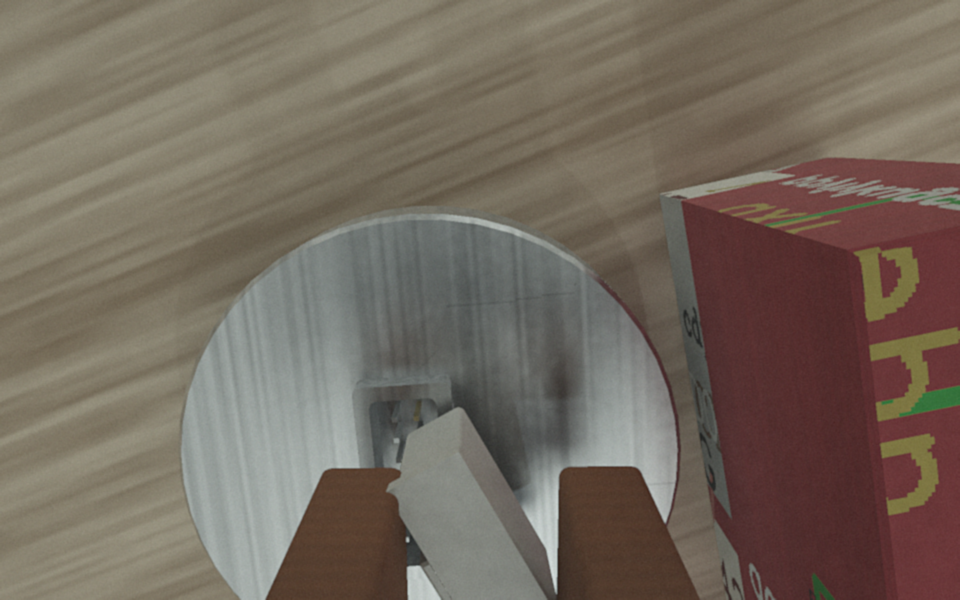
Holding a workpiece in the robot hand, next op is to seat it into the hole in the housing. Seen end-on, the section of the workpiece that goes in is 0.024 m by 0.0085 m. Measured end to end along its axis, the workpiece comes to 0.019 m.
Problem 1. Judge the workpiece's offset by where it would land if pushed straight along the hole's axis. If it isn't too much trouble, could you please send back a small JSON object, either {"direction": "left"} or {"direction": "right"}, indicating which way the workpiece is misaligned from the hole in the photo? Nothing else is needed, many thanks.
{"direction": "right"}
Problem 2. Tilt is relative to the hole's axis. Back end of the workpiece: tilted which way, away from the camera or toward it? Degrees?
Toward the camera, 3°
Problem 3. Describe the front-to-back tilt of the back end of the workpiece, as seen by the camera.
Leaning toward the camera
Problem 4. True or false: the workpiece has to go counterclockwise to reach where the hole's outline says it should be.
False.
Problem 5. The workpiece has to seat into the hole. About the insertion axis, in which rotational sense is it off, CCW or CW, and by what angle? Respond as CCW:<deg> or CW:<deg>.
CCW:25
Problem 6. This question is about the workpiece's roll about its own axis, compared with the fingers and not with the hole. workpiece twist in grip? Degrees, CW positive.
-29°
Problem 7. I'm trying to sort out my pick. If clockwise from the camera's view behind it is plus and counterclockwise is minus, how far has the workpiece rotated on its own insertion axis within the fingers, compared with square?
-29°
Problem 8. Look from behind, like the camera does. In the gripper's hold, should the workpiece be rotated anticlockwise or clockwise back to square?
It should be rotated clockwise by 29 degrees.
